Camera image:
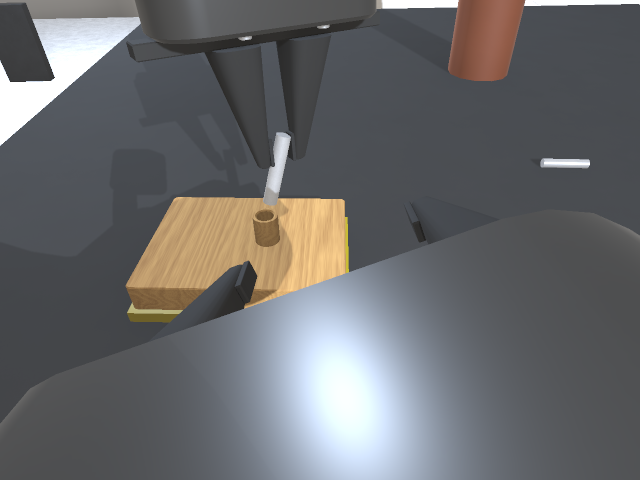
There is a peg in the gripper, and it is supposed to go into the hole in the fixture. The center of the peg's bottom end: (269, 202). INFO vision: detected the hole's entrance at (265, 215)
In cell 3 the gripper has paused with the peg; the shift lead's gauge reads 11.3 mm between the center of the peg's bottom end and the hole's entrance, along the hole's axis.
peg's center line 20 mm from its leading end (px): (277, 166)
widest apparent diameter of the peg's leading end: 14 px
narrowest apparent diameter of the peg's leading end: 6 px
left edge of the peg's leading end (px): (262, 201)
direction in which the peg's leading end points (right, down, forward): [-0.25, 0.85, 0.47]
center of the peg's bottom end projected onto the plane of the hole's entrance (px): (271, 219)
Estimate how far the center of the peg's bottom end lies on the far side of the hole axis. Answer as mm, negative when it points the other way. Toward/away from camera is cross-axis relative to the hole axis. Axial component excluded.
-5.1
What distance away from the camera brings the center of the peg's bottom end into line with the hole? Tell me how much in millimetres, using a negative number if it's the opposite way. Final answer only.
5.1
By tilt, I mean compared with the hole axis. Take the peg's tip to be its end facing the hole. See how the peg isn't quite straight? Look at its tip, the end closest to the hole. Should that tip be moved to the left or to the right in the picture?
Right
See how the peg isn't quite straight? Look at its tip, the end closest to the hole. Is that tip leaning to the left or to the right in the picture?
Left
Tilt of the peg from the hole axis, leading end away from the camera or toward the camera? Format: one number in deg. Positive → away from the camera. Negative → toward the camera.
-6
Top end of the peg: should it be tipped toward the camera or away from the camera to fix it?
toward
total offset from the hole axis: 6.1 mm
